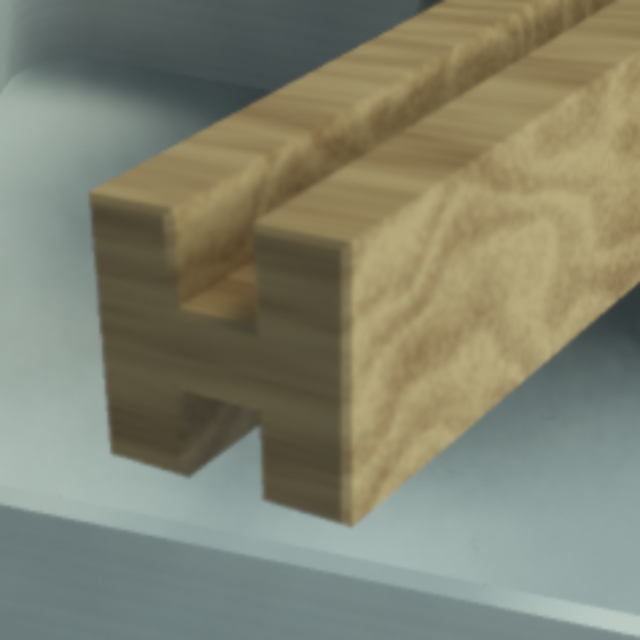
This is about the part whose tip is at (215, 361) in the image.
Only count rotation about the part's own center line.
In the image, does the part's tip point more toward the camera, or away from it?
toward
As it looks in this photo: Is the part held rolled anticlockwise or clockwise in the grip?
anticlockwise
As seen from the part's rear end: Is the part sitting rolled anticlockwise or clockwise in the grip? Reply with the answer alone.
clockwise
